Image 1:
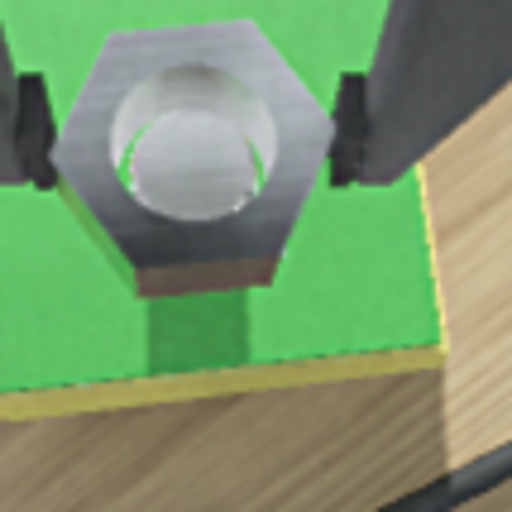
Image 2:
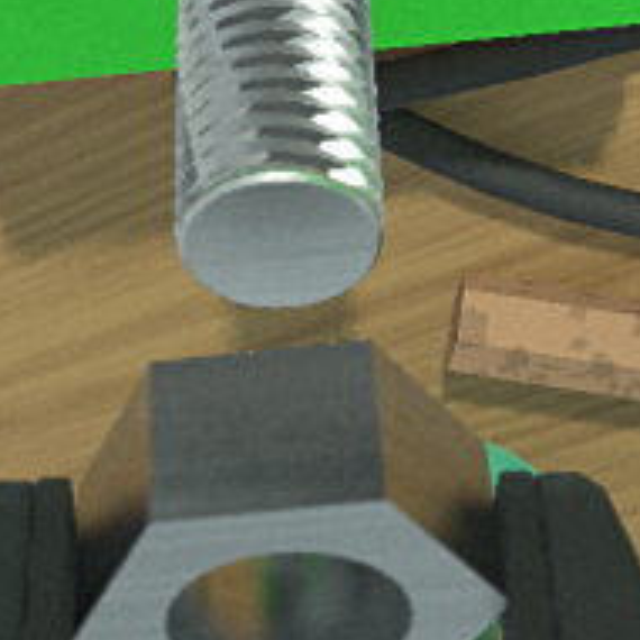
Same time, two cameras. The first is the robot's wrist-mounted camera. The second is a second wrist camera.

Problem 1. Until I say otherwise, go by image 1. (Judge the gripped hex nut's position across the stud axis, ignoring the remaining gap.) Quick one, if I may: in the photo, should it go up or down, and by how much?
Up, 6 mm
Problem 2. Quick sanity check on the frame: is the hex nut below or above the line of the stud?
Below
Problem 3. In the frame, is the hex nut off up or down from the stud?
down
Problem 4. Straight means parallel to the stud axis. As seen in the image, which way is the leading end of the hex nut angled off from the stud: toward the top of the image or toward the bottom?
bottom
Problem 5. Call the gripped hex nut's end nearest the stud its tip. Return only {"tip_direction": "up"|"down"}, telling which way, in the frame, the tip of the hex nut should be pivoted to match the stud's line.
{"tip_direction": "up"}
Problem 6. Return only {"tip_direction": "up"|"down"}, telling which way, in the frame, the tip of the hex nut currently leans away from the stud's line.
{"tip_direction": "down"}
